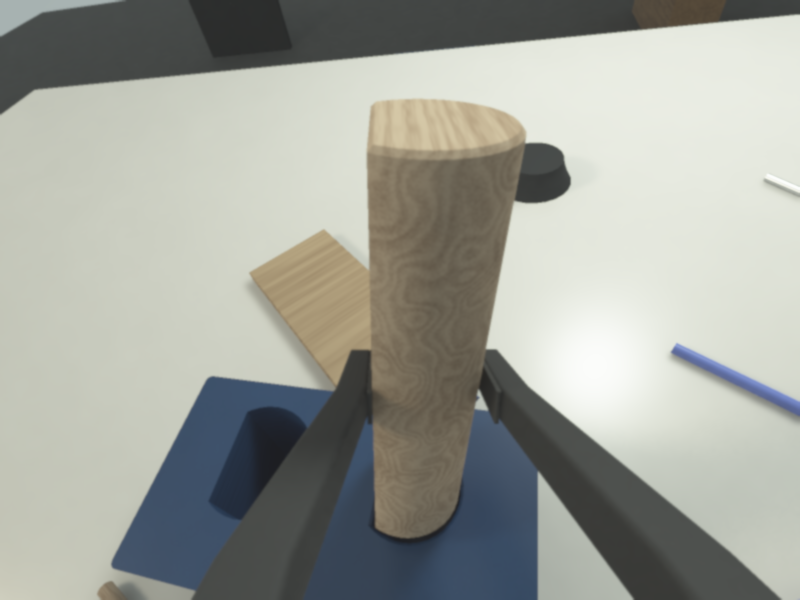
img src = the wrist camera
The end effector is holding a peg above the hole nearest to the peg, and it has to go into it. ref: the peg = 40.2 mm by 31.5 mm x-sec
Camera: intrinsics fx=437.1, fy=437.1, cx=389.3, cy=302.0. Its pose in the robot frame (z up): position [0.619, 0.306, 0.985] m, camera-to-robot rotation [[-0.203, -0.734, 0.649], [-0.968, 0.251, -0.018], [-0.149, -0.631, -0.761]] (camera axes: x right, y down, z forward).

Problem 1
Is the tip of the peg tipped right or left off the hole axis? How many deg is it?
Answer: 13 degrees left
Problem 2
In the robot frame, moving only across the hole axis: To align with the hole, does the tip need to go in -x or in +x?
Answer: +x
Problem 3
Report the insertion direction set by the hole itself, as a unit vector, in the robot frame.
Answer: [0.00, 0.00, -1.00]
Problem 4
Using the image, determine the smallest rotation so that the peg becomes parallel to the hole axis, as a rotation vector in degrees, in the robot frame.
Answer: [-11, -11, 0]
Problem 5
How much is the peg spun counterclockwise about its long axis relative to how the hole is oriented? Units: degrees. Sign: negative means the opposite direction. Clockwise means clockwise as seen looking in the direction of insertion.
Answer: 14
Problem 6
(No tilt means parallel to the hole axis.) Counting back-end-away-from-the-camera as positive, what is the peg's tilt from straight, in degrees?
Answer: 10 degrees
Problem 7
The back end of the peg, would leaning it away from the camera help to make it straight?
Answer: No
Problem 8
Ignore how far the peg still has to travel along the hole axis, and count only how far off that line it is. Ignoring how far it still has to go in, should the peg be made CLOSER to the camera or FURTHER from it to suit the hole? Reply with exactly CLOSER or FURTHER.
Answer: FURTHER
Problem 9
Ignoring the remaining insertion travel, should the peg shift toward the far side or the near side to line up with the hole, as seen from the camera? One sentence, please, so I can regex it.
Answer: It should shift toward the far side.
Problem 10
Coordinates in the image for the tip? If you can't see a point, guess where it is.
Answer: (405, 485)
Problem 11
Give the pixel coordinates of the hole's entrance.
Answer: (409, 485)
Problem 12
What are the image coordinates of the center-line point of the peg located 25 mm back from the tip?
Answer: (407, 447)
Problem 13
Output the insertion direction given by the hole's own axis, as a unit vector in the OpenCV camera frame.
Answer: [0.15, 0.63, 0.76]
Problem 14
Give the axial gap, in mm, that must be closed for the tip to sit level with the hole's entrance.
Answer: 7.1 mm
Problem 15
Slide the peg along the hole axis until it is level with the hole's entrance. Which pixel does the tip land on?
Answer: (408, 491)
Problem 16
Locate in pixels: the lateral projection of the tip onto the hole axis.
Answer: (407, 479)
